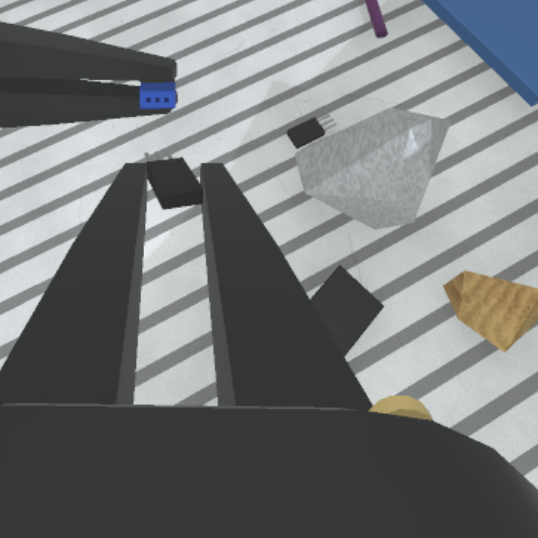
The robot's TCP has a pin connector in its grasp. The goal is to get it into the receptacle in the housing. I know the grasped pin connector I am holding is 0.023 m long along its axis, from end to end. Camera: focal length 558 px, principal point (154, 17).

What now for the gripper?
Swing the pin connector's rear end 16 deg left, pivoting on its tip. Shift the pin connector 0.6 mm left and 4.1 mm closer to the camera. Then guide it straight in.
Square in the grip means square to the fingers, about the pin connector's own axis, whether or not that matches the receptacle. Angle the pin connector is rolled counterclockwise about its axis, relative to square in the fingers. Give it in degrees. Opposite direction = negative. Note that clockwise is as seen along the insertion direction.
0
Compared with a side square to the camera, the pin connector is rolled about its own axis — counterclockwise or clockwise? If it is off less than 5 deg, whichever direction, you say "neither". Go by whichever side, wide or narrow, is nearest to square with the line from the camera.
clockwise
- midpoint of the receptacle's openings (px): (157, 100)
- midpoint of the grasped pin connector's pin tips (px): (156, 152)
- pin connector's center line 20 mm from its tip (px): (179, 193)
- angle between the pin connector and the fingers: 16 deg
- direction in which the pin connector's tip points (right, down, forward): [-0.24, -0.19, 0.95]
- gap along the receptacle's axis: 25.5 mm
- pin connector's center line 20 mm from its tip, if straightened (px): (153, 194)
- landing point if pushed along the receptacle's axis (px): (158, 114)
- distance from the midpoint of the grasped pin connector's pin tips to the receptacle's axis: 4.1 mm
